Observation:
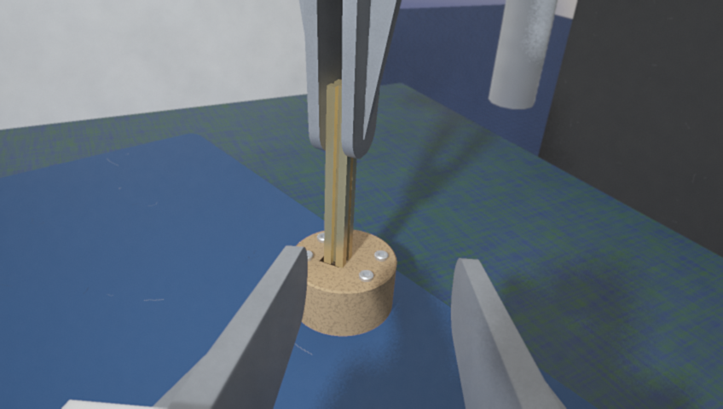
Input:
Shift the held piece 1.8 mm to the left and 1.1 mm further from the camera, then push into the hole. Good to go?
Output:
Yes. It's already straight, so go ahead.
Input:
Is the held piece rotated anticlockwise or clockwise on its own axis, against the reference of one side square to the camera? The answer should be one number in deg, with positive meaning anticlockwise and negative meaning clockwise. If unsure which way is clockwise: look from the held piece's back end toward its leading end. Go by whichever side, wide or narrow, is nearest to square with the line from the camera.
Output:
-26.1
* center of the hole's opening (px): (334, 258)
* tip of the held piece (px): (337, 259)
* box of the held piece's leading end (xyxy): [323, 251, 351, 268]
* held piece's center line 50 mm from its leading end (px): (341, 166)
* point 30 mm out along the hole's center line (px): (335, 204)
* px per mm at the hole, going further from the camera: 1.2
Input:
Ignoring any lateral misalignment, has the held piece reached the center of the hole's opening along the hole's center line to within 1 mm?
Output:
yes
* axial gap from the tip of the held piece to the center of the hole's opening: 0.1 mm
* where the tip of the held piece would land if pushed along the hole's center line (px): (337, 259)
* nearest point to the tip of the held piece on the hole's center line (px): (334, 258)
